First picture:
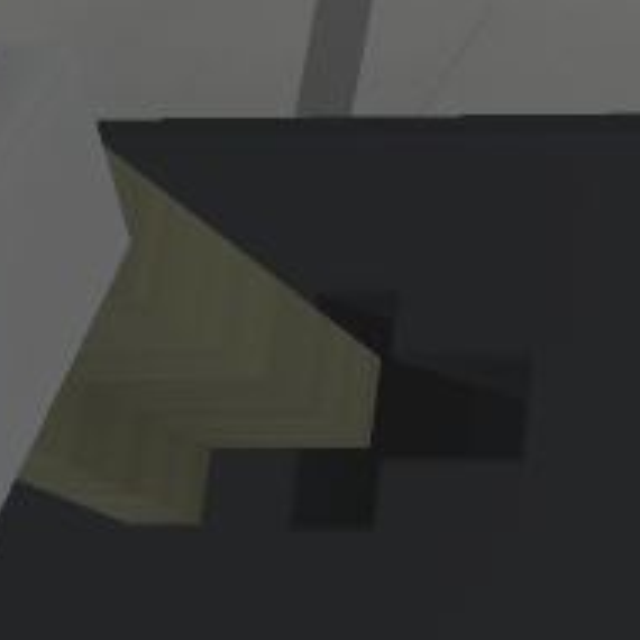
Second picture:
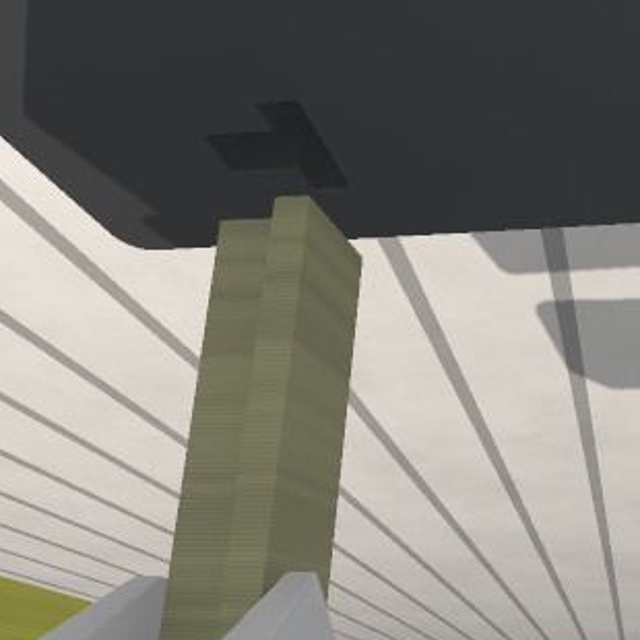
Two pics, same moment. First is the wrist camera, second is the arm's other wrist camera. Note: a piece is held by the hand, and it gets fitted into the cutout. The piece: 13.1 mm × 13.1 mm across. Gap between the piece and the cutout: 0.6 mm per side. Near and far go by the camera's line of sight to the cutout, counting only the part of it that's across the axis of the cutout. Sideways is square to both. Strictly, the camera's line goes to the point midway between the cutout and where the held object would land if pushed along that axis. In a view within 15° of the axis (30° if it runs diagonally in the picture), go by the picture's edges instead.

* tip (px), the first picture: (264, 405)
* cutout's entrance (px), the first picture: (412, 407)
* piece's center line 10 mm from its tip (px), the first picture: (198, 364)
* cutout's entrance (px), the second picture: (271, 152)
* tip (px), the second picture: (285, 227)
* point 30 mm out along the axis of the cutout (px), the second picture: (231, 364)
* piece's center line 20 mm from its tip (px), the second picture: (265, 387)
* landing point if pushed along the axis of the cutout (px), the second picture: (300, 144)
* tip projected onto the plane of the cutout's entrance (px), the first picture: (344, 423)
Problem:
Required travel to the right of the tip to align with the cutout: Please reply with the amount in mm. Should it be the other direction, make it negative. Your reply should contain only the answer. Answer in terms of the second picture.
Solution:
-3.0
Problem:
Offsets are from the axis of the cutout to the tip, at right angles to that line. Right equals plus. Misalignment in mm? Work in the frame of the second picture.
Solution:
3.0 mm
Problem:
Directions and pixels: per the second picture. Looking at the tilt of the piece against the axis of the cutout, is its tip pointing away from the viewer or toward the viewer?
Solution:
toward
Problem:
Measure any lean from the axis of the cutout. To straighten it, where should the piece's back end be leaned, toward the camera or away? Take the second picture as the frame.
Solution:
It should be leaned toward the camera.
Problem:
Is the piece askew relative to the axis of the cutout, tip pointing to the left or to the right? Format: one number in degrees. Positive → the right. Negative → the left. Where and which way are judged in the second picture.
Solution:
-2
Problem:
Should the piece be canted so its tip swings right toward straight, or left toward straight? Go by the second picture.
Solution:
Right
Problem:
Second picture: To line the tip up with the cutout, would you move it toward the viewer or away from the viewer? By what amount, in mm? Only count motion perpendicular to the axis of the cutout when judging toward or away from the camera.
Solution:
3.2 mm away
